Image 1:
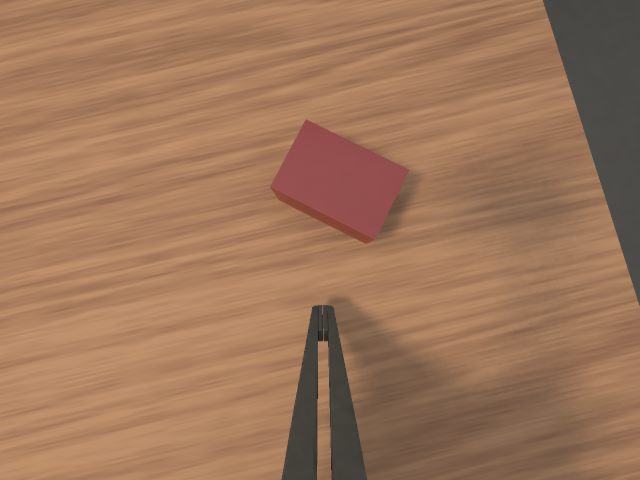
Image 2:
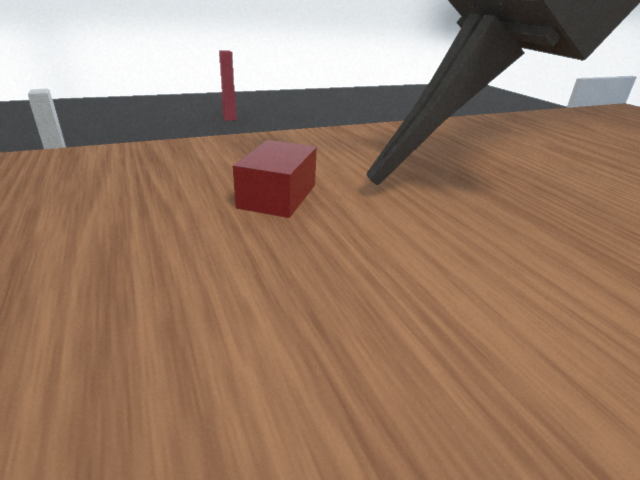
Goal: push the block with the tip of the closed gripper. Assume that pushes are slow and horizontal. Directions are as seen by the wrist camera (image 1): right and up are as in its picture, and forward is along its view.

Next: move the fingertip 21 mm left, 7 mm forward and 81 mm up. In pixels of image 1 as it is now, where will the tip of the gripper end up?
(285, 160)

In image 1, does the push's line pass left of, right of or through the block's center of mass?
Left of it

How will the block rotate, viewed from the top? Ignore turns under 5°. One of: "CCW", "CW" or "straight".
CW

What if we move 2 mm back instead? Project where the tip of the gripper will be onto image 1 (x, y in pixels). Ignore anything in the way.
(322, 311)

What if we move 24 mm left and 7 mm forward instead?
(279, 307)

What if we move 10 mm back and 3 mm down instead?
(323, 321)

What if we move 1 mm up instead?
(322, 308)

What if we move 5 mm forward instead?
(322, 308)

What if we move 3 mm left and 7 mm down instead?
(317, 323)
